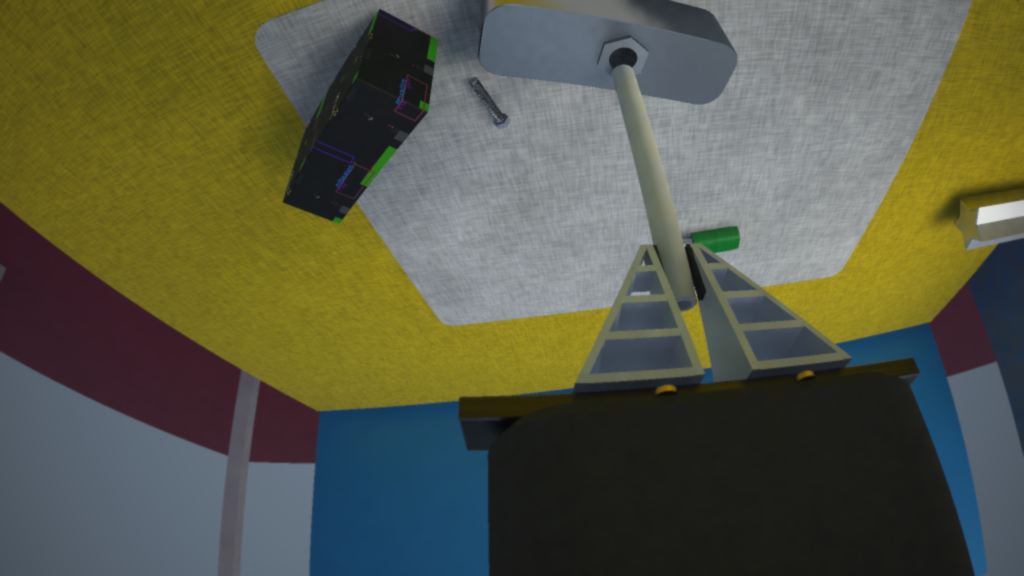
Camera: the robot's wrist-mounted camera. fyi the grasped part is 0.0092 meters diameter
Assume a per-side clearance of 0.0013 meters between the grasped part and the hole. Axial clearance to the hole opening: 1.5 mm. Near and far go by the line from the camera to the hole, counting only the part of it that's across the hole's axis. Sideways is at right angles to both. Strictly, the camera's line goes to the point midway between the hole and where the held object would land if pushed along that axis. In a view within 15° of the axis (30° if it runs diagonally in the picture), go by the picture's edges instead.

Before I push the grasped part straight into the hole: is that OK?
No. Shift the grasped part 2.0 mm right and 6.0 mm towards the camera. Then push it straight in.
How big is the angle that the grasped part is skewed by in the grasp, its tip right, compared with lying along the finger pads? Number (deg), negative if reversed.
0
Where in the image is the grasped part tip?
(622, 73)
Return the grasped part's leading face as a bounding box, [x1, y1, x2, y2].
[611, 64, 633, 82]
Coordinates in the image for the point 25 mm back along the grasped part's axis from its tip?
(634, 112)
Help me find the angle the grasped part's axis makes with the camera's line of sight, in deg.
38
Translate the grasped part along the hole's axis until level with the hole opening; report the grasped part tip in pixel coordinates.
(622, 71)
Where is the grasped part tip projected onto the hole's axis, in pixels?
(623, 61)
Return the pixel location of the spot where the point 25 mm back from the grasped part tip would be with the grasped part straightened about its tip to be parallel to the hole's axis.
(634, 112)
